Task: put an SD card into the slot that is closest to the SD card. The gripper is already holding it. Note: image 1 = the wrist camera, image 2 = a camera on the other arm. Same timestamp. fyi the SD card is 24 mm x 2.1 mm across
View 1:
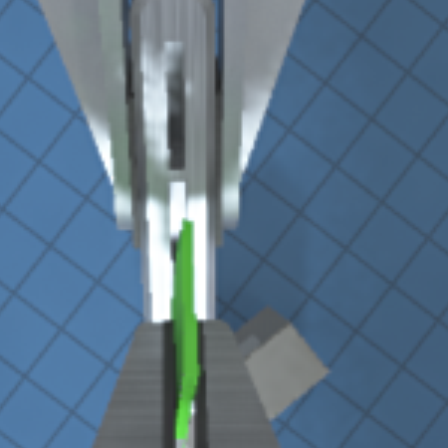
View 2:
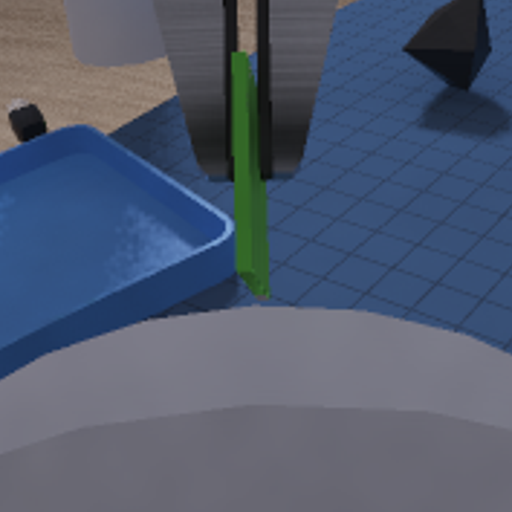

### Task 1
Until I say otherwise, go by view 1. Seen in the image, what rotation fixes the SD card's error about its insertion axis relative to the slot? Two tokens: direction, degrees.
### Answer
anticlockwise 6
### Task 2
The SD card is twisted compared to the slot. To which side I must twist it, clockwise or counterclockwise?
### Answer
Counterclockwise
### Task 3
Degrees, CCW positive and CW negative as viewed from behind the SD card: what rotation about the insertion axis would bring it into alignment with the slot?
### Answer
6°
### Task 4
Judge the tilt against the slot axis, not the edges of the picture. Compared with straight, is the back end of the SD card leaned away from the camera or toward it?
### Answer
Away from the camera
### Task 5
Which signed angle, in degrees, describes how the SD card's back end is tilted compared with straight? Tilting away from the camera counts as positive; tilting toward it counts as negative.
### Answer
+15°
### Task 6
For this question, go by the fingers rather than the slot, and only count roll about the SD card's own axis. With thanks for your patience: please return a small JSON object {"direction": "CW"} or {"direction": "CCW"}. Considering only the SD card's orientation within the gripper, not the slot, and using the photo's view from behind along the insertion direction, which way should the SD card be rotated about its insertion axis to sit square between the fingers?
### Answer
{"direction": "CCW"}
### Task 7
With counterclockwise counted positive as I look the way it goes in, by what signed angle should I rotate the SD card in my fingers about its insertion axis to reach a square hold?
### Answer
6°
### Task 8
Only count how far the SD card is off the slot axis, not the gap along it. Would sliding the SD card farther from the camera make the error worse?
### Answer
No
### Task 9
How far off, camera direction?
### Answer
2 mm too close to the camera.
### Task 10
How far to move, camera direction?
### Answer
2 mm away from the camera.
